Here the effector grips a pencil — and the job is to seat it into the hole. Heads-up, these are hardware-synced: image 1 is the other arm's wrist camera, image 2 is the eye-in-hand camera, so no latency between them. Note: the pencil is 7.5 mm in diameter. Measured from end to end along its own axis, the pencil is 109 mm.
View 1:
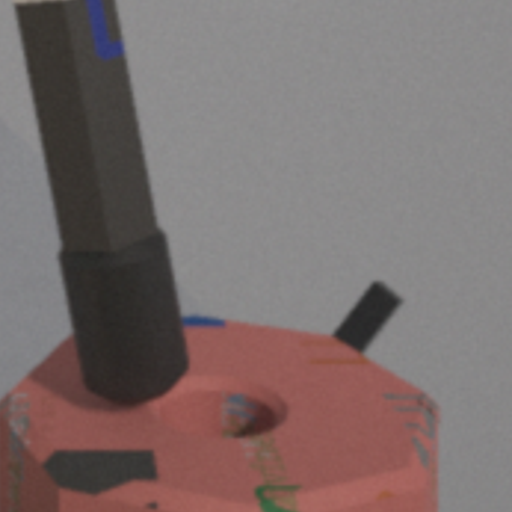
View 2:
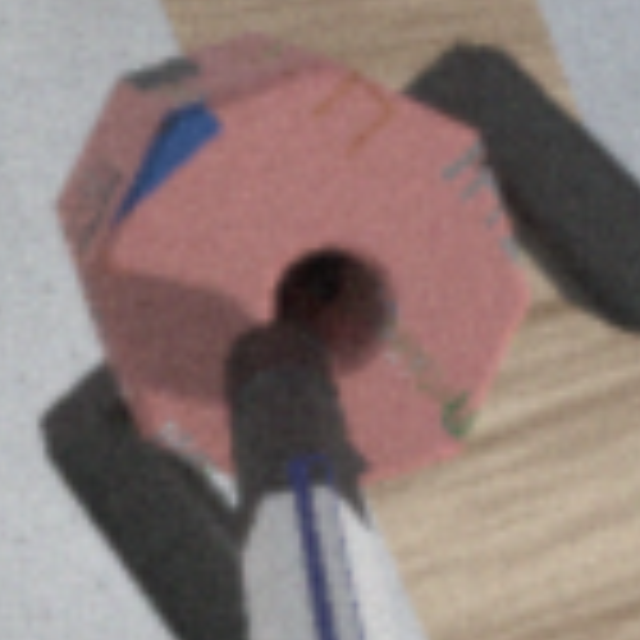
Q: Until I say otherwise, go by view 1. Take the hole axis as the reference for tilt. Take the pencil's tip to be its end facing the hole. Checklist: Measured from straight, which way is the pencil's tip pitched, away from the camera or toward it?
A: The tip is pitched 5° away from the camera.
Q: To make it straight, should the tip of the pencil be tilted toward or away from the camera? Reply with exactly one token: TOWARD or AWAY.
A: TOWARD
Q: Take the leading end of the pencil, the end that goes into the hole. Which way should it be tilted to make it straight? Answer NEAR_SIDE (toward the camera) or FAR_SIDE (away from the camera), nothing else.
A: NEAR_SIDE
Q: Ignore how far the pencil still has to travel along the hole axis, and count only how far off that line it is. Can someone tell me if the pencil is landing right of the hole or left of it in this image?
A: It's landing left of it.
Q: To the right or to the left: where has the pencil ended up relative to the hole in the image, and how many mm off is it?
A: To the left, 5 mm
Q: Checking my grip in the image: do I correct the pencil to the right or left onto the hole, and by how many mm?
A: Right, 5 mm
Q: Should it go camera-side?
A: No.
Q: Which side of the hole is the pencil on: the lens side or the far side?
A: the lens side
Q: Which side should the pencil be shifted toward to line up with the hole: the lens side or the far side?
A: the far side
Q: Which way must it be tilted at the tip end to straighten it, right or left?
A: left
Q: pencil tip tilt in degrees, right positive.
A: 10
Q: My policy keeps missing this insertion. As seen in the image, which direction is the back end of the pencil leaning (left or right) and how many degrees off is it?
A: Left, 10 degrees
